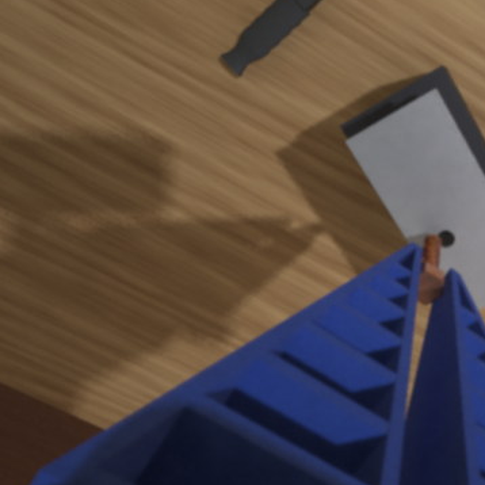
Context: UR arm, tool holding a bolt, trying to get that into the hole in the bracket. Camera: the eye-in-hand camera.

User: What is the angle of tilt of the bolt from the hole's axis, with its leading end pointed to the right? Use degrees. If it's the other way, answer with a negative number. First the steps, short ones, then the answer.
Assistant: Leading end at (432, 242)
30 mm back along its center line: (428, 272)
If it were straight, that would be at (426, 275)
The difference has a component of 0.8 px to the right
At about 3.51 px/mm, that's 0.8 / 3.51 = 0.2 mm
Its tail end leans asin(0.2 / 30) = 0° that way
Answer: 0

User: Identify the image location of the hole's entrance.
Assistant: (445, 239)

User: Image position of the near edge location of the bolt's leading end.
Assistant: (433, 234)

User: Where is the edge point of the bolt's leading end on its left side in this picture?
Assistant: (424, 241)

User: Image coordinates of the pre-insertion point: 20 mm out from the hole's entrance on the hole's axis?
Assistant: (443, 258)

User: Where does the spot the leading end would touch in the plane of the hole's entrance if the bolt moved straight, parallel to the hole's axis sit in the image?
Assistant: (433, 238)
